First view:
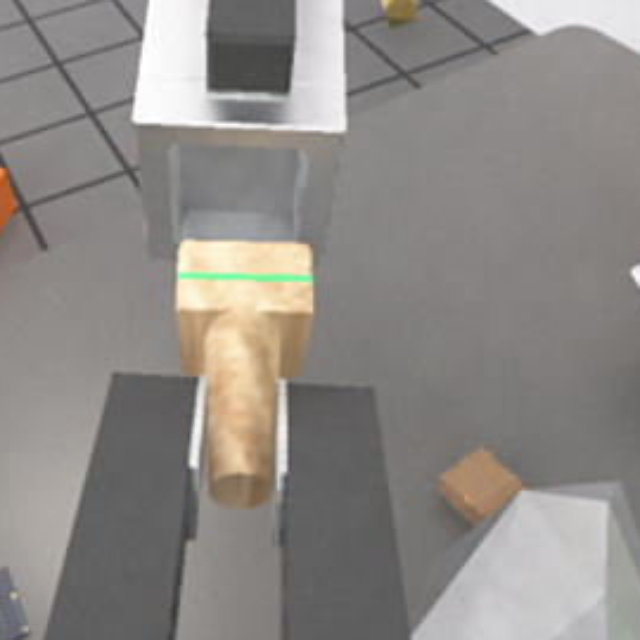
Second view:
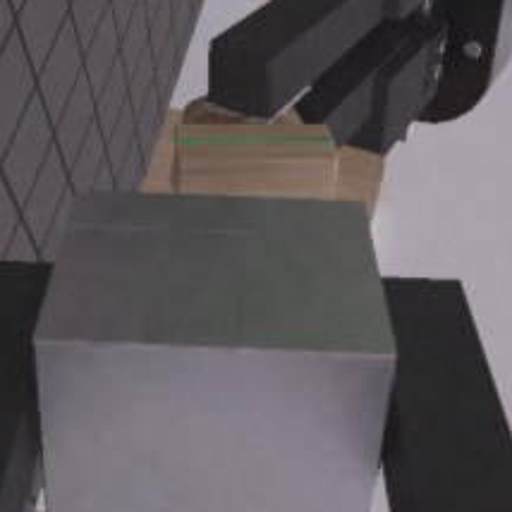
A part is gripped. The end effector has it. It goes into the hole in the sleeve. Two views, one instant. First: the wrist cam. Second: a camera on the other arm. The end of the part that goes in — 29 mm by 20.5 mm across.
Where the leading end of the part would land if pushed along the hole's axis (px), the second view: [257, 278]
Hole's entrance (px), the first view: [236, 202]
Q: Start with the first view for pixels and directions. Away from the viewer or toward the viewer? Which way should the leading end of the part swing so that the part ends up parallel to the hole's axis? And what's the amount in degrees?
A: 5 degrees away
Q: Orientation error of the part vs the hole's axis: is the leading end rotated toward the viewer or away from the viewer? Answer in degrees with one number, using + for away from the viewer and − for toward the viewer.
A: -5
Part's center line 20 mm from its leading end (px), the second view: [245, 147]
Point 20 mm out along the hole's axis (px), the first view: [231, 295]
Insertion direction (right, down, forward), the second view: [-0.03, 0.44, -0.90]
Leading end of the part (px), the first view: [243, 280]
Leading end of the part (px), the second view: [255, 206]
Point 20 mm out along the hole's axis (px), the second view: [219, 216]
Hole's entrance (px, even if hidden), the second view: [216, 286]
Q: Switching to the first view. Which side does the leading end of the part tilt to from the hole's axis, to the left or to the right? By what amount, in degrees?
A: 2 degrees left
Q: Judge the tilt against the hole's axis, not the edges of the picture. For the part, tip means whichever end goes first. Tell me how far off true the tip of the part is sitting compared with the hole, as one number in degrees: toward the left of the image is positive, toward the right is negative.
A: 2°
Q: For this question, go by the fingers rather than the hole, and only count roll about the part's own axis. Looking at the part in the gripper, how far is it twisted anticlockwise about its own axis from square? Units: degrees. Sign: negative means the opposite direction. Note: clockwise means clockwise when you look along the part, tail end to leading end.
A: 0
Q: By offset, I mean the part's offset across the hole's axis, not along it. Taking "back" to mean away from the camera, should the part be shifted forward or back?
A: back
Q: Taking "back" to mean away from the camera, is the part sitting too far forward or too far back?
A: too far forward
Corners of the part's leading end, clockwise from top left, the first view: [182, 240], [308, 243], [295, 314], [188, 311]
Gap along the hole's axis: 20.7 mm
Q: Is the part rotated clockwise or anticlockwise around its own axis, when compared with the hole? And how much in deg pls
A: 0 degrees
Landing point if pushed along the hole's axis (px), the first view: [248, 181]
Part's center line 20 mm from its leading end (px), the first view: [241, 395]
